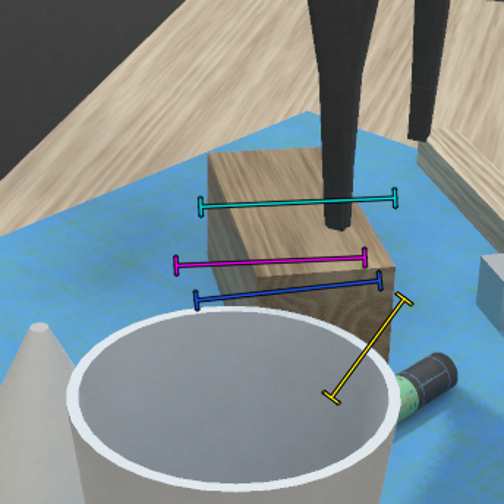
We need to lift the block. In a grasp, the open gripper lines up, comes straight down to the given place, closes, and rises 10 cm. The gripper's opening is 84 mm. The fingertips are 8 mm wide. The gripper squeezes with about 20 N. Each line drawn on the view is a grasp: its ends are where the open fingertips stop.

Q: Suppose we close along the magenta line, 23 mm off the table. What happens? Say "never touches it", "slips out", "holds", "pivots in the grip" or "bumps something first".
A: holds
